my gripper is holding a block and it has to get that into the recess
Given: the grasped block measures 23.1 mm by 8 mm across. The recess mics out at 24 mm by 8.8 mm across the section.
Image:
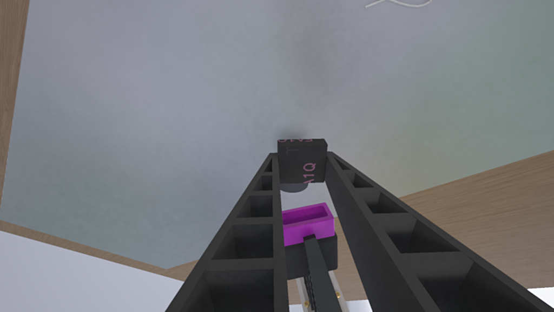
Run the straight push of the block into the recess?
Not yet. Swing the block's rear end 7 degrees left, pivoting on its leading end. Roll it 7 degrees counterclockwise, as seen from its rear end. Move the block 5.7 mm towards the camera. Then guide it straight in.

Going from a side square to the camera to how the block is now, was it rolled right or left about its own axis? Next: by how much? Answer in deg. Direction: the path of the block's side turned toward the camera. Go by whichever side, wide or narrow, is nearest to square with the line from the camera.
8 degrees right

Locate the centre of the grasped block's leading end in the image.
(300, 179)

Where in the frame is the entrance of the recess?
(303, 214)

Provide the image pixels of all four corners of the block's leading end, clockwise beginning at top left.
(277, 175), (321, 174), (324, 182), (278, 184)

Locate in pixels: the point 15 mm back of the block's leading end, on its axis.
(301, 152)

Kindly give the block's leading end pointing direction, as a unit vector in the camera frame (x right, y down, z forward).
[0.02, 0.90, 0.44]

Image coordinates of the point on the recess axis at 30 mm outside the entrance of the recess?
(298, 165)

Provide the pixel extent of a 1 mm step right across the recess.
1.9

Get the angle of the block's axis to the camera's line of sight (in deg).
58

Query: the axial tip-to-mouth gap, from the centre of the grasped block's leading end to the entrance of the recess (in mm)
18.6

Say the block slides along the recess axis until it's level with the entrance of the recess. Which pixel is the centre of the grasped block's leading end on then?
(303, 207)
